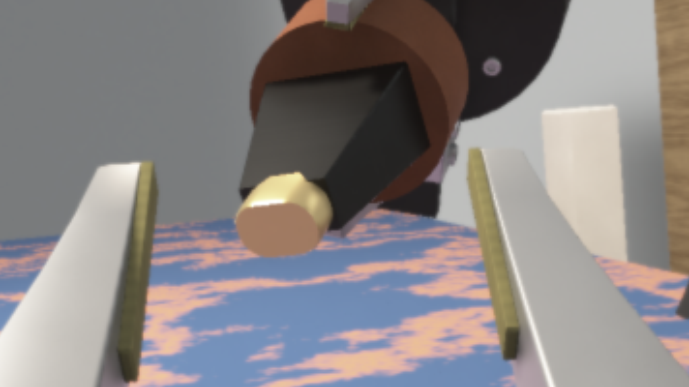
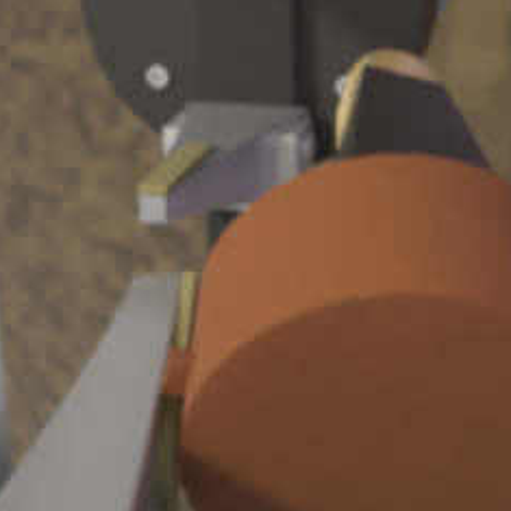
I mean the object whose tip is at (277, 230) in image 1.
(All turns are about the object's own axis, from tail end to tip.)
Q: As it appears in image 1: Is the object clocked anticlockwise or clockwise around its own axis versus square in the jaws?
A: anticlockwise

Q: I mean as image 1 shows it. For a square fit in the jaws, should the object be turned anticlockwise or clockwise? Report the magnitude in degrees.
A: 19° clockwise

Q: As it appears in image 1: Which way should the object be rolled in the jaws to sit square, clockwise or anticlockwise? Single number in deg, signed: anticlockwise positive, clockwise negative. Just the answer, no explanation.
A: -19

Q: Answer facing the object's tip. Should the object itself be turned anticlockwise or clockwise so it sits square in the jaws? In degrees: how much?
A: 19° clockwise
